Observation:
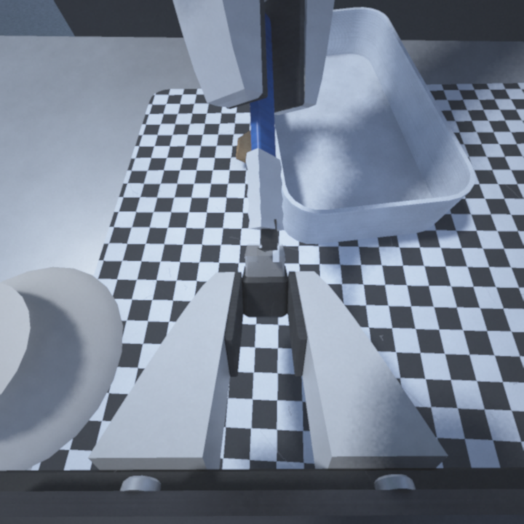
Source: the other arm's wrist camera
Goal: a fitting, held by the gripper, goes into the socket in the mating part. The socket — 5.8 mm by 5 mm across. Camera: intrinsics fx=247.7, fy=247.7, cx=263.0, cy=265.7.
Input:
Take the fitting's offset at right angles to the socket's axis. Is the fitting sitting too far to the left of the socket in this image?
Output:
No
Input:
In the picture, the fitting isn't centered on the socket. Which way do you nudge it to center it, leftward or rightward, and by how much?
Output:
Leftward, 1.0 mm
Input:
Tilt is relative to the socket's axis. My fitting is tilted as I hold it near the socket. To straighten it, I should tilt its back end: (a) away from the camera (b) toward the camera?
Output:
b
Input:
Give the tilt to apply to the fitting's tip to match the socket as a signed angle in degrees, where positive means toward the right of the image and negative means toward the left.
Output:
-2°
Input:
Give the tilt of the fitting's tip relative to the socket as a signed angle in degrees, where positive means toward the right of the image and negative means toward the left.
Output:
+2°
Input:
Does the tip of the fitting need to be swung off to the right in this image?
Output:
No.
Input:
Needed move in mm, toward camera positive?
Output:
-11.9 mm
